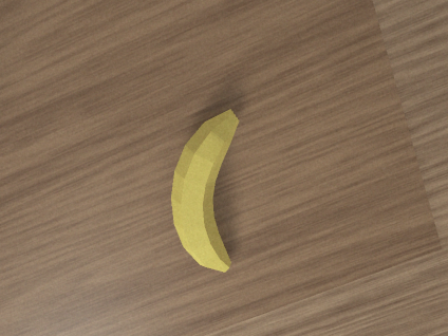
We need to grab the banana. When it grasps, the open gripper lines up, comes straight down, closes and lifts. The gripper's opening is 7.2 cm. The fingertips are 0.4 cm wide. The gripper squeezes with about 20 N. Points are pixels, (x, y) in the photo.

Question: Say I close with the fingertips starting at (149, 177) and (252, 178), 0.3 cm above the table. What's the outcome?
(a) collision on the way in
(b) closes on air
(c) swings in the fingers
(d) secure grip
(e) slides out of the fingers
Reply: d
